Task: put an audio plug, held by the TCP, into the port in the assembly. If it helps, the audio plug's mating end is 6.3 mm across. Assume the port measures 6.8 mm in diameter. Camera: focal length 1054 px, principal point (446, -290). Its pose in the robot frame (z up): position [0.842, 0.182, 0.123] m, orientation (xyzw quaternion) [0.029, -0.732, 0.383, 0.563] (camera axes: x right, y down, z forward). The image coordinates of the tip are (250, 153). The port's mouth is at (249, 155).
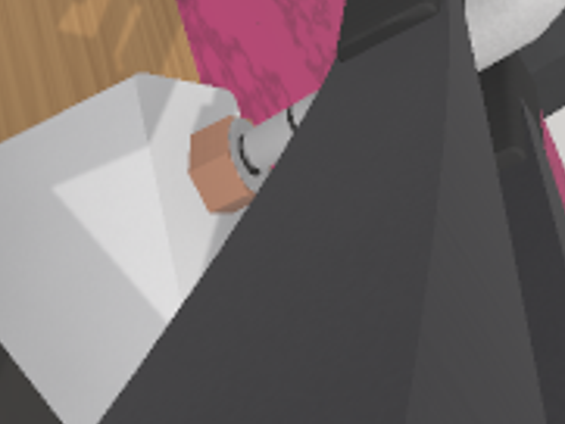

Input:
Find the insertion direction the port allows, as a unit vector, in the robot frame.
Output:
[0.01, -0.08, -1.00]
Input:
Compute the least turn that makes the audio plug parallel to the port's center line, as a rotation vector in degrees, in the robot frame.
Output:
[-4, -1, 0]
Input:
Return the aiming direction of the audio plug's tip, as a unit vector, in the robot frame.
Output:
[-0.01, -0.02, -1.00]
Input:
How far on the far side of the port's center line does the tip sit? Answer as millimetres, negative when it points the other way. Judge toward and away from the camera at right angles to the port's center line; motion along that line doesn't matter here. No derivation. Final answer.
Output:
-2.5
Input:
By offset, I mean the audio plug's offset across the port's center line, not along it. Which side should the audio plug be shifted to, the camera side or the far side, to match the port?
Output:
The far side, 2.5 mm.
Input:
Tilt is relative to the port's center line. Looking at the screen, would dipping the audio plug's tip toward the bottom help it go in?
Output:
No
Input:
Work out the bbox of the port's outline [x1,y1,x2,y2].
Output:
[238, 134, 261, 176]
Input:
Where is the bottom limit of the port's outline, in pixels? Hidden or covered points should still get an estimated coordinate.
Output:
(257, 176)
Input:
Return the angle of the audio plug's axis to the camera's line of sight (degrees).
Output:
64.8
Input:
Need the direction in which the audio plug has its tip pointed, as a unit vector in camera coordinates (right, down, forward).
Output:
[-0.85, 0.52, 0.09]
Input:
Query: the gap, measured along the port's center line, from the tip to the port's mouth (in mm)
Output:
1.4
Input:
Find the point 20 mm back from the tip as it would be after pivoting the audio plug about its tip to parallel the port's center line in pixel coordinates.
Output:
(360, 99)
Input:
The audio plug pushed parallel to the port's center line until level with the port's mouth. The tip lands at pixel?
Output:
(243, 157)
